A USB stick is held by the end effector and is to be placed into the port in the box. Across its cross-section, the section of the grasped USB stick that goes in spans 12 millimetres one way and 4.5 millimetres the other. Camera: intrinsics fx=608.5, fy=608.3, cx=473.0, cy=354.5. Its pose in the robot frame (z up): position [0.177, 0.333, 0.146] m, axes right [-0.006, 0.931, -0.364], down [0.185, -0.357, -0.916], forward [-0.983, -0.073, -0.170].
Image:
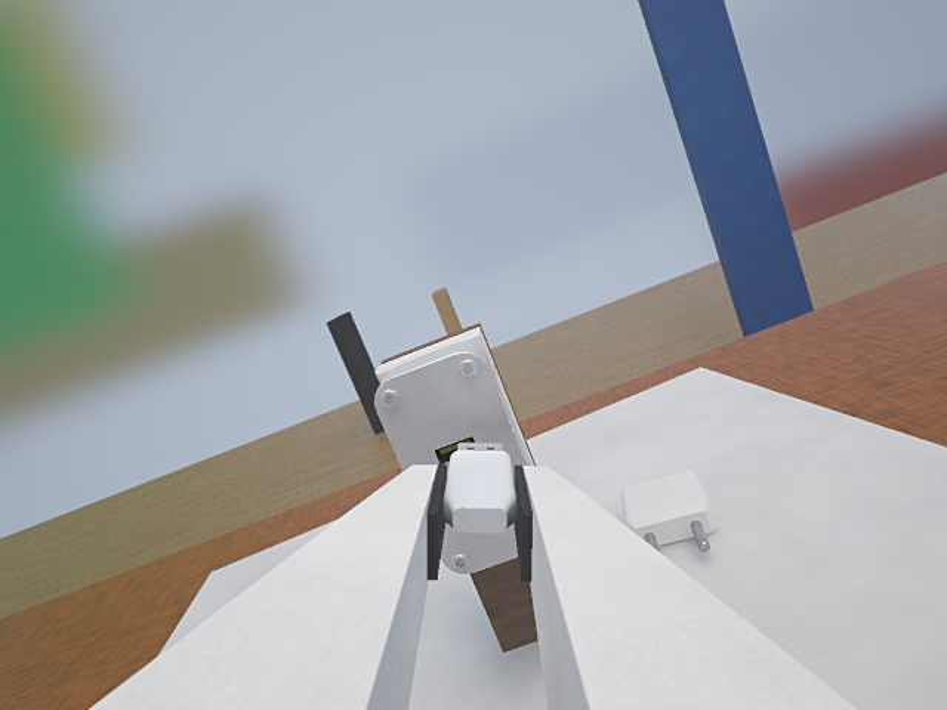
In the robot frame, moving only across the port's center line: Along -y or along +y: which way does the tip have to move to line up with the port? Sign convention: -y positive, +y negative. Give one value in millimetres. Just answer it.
9
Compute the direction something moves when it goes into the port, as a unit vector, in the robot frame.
[-1.00, 0.00, 0.00]
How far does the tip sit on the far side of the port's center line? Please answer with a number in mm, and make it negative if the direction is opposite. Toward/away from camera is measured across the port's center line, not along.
-6
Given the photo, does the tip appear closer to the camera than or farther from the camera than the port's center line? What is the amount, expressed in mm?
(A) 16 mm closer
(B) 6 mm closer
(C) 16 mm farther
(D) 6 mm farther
B
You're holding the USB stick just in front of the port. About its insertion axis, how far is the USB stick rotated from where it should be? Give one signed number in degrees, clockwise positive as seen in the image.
+21.7°
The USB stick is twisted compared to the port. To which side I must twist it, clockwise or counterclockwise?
Counterclockwise
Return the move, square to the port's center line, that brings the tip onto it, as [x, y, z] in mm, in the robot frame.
[0.0, -8.6, -2.4]
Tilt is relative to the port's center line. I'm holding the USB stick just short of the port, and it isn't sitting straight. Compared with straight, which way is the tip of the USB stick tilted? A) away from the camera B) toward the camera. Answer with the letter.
A
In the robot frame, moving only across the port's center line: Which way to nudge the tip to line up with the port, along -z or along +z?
-z
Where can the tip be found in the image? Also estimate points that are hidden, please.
(480, 450)
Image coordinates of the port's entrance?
(456, 450)
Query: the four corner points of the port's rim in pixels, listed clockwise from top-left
(434, 450), (472, 436), (478, 450), (440, 464)
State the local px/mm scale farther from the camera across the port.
3.2
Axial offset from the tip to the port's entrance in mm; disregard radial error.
15 mm
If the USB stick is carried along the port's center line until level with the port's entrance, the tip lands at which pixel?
(480, 433)
